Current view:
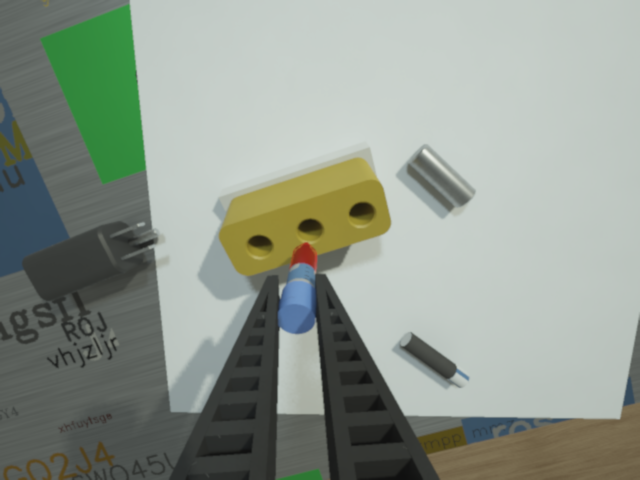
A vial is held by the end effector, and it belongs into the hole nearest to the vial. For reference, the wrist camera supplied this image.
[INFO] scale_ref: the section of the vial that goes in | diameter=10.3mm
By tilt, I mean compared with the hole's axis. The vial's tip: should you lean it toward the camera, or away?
toward

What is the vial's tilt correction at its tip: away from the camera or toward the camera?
The tip needs 1.7° toward the camera.

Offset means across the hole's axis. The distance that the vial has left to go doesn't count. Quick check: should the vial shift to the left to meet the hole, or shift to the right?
It should shift to the right.

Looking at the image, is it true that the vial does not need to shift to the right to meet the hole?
No

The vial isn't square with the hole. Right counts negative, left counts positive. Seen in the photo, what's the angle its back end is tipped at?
6.1°

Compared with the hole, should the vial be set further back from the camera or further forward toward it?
Further forward

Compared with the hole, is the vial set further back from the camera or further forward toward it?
Further back

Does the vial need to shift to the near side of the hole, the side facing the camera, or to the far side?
near
